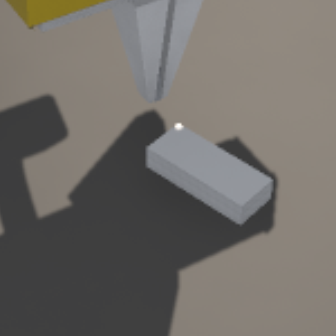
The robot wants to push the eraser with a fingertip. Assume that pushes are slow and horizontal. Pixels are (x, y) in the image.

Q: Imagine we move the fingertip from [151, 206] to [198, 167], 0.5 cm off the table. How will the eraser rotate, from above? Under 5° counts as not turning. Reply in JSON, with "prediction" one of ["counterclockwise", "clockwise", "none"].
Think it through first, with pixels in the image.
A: In the image, it goes mostly right.
The center of mass is at [208, 172].
The push's line passes above the center of mass.
Pushing right, above the center of mass, turns it clockwise.
Answer: {"prediction": "clockwise"}
